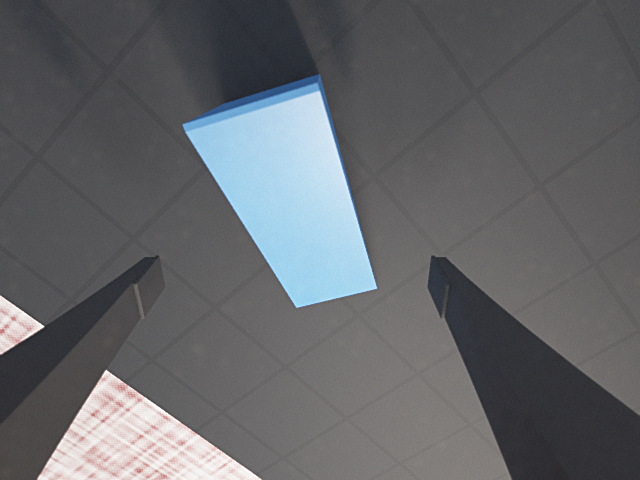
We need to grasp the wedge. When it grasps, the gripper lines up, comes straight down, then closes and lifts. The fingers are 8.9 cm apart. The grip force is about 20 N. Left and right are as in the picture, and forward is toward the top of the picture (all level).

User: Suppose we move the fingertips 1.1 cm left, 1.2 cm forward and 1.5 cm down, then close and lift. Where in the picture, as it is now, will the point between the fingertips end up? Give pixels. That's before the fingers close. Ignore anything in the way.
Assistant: (265, 219)

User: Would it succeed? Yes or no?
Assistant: Yes

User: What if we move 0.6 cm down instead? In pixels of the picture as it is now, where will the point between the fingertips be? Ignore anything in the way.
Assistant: (296, 263)
